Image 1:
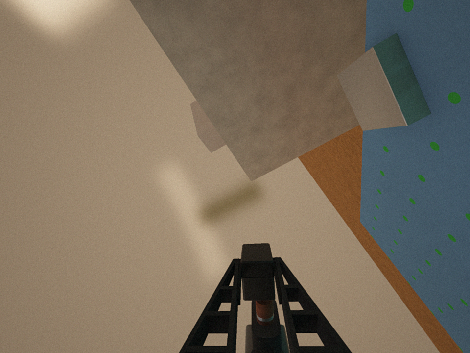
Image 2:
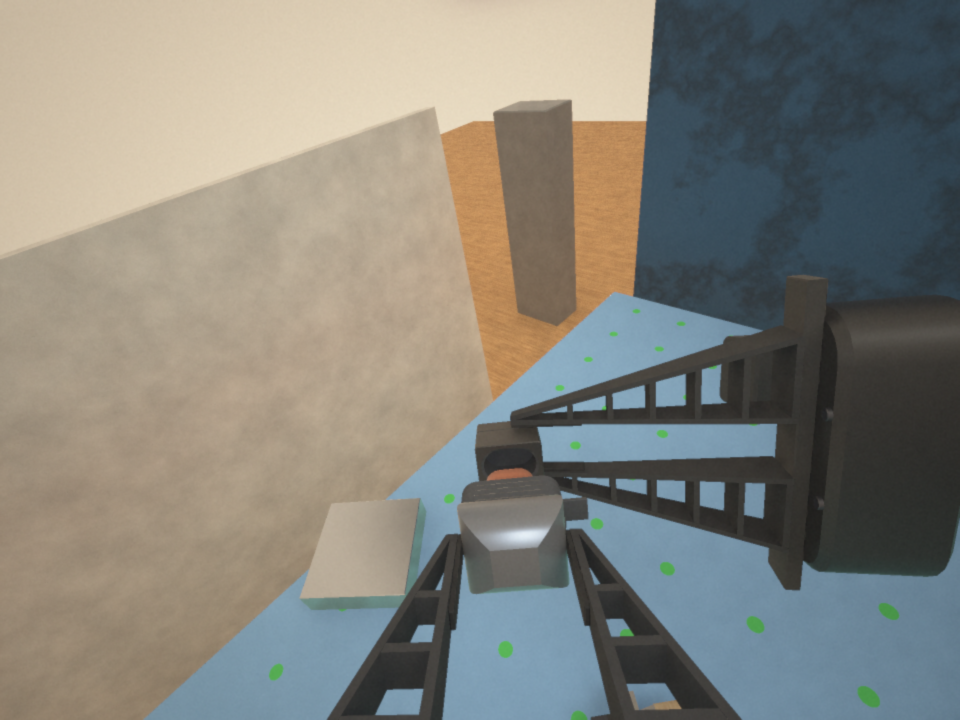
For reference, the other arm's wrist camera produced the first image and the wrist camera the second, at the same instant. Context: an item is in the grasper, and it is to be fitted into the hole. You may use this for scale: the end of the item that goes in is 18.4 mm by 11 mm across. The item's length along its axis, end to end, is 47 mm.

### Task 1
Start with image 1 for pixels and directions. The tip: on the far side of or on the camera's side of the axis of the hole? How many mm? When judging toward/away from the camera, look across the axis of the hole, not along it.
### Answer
1 mm to the far side
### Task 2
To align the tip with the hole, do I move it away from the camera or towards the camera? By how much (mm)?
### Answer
1 mm towards
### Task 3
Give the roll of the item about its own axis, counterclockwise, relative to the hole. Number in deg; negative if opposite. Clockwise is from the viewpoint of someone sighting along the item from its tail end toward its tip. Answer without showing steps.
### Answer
0
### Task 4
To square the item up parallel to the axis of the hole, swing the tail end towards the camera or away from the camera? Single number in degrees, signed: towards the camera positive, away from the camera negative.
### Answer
0
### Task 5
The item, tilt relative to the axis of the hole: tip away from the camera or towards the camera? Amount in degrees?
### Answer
0 degrees
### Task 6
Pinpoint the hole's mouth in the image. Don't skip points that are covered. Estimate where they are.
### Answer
x=258, y=287
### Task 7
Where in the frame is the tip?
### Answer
x=263, y=295
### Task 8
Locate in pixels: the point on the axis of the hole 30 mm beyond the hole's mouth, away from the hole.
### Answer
x=261, y=329
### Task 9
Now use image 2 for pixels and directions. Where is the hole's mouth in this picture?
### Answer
x=510, y=466
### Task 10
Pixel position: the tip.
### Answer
x=510, y=481
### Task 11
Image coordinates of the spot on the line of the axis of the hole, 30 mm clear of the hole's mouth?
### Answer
x=513, y=510
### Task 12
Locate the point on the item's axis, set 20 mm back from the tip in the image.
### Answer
x=512, y=512
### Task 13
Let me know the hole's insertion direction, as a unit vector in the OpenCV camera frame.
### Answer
[0.04, -0.26, 0.96]
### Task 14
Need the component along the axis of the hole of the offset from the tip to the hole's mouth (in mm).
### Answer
6
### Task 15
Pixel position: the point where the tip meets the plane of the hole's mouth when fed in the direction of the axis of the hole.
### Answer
x=509, y=473
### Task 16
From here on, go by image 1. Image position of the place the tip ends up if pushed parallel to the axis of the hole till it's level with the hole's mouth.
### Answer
x=263, y=286
